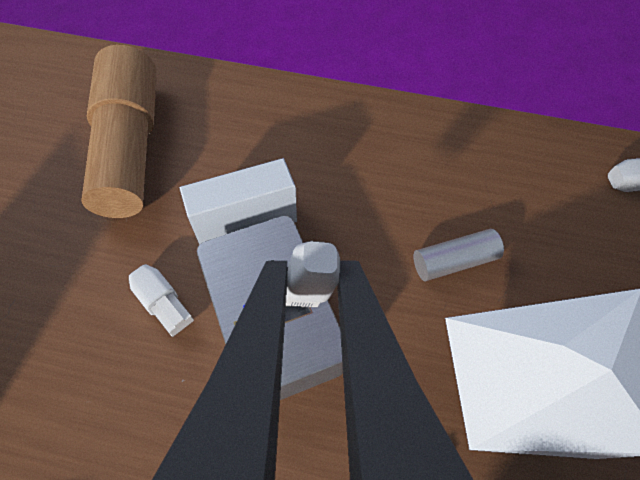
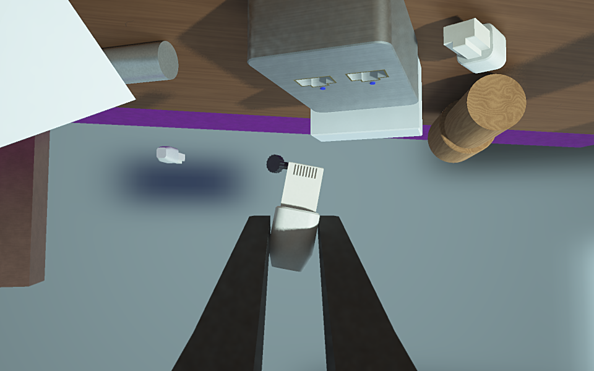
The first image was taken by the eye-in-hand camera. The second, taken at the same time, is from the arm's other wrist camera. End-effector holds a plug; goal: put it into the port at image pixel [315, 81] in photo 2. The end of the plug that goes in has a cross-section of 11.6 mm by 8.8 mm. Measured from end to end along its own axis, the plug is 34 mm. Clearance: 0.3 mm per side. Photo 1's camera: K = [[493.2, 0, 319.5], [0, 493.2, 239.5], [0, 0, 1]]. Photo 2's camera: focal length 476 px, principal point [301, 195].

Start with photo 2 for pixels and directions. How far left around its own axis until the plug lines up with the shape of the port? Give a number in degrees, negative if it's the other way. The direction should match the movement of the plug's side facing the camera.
21
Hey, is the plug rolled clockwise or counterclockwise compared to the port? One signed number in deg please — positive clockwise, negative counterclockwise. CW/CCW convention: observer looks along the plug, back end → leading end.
21
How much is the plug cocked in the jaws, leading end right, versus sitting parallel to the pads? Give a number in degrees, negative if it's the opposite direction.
11
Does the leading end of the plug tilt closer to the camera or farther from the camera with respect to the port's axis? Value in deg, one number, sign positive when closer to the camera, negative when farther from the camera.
-1
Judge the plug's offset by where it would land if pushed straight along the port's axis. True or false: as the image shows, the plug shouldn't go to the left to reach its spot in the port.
True
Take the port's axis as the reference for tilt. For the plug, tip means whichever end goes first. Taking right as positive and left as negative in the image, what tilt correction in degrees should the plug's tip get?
-11°
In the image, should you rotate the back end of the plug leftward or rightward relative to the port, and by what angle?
Rightward, 11°
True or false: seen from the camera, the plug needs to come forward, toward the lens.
False
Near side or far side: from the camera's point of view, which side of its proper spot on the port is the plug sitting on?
Near side
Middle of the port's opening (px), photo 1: [294, 309]
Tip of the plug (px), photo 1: [301, 297]
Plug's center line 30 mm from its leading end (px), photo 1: [317, 263]
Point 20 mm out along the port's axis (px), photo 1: [292, 291]
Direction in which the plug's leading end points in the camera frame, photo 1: [-0.20, 0.45, 0.87]
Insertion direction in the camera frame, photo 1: [-0.02, 0.47, 0.88]
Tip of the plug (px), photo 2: [306, 166]
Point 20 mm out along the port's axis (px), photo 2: [315, 137]
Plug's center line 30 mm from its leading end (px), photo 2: [289, 255]
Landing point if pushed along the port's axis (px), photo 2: [306, 75]
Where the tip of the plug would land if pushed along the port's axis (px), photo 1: [302, 325]
